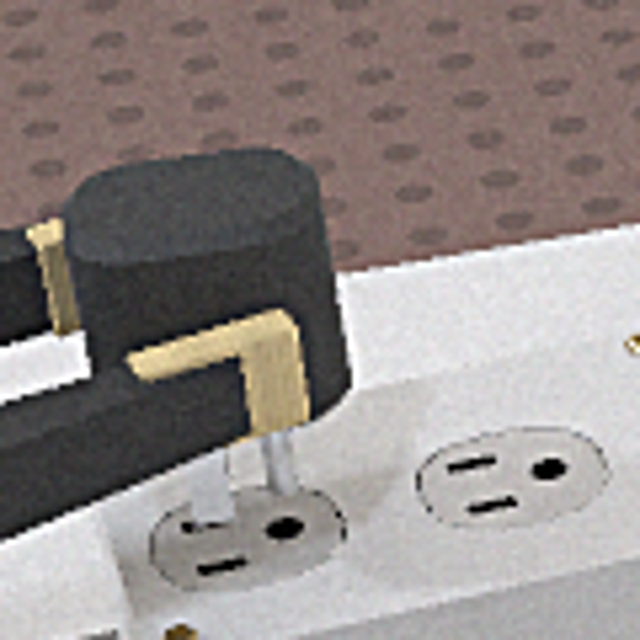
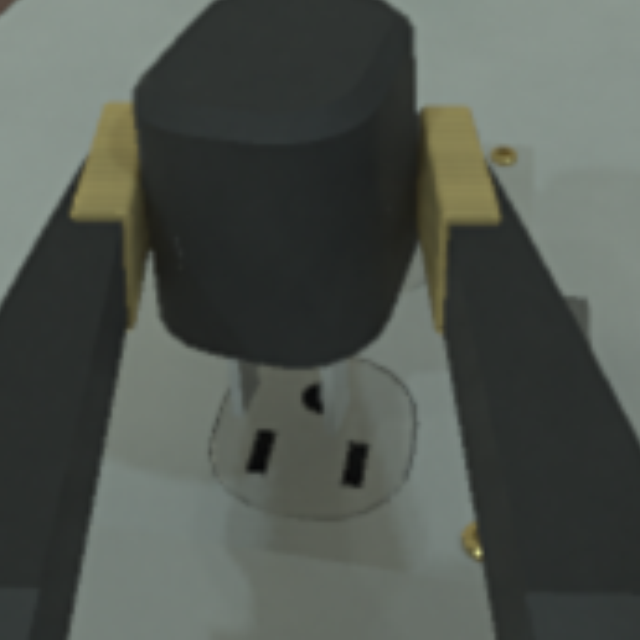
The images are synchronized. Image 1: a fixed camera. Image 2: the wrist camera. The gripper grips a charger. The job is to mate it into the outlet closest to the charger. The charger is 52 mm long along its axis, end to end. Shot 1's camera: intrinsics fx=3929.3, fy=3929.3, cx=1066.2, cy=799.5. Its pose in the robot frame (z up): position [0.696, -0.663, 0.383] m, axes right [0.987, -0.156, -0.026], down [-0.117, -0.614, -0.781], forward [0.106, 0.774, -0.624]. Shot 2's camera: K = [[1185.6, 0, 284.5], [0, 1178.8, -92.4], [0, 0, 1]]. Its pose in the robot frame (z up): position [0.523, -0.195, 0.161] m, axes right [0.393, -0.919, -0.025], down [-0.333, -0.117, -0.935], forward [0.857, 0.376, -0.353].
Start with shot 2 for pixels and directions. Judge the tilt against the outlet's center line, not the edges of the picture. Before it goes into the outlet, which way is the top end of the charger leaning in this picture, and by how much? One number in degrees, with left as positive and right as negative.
2°

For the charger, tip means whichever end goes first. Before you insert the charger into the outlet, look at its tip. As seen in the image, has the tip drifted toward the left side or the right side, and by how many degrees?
The right side, 2 degrees

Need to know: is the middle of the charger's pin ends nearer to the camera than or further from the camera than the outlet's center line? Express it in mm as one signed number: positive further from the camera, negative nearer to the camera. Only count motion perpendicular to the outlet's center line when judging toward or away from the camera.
1.6

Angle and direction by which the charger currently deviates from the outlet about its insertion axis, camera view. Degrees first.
7° clockwise

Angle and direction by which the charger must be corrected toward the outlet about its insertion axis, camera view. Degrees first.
7° counterclockwise

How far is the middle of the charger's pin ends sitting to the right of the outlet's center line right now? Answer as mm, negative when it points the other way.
-1.4

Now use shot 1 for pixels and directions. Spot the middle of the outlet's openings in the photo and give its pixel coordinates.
x=247, y=537

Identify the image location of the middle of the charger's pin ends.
x=246, y=495

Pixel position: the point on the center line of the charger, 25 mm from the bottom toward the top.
x=219, y=354

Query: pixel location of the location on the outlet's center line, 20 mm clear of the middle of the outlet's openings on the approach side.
x=226, y=429

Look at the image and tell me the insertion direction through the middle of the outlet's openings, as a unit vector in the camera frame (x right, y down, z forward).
[0.03, 0.78, 0.62]

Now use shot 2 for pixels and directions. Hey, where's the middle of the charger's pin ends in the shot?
x=303, y=383

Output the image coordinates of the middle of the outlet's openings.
x=314, y=428

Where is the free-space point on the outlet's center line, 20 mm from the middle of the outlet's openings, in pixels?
x=312, y=310

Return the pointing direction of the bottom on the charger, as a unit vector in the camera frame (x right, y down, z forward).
[0.07, 0.94, 0.34]

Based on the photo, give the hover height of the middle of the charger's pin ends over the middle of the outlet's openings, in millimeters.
6.4 mm

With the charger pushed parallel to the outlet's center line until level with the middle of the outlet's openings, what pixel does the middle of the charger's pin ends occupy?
x=304, y=420

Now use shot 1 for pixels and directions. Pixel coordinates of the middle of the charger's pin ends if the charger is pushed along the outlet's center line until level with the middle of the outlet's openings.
x=253, y=529

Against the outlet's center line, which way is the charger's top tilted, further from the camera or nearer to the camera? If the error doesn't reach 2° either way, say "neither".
Further

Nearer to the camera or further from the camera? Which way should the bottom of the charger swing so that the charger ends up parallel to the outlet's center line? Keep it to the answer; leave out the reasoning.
Further
